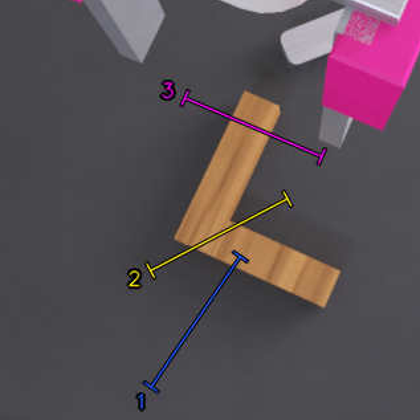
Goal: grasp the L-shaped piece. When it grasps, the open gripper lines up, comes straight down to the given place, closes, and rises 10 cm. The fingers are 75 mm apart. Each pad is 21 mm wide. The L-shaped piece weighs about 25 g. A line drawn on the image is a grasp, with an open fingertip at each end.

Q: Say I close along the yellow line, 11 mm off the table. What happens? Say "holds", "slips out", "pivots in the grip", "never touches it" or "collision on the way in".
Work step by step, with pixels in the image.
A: Open fingertips: (150, 270) and (287, 198)
Way in: clear.
The fingers overlap it by 5 mm from their tips.
Width at the pads: 37 mm
Once gripped, the pads press on it about 20° from head-on.
Weight: about 25 g
Center of mass: (248, 212), 19 mm horizontally from the middle of where it's gripped
The pads can hold that.
Answer: holds
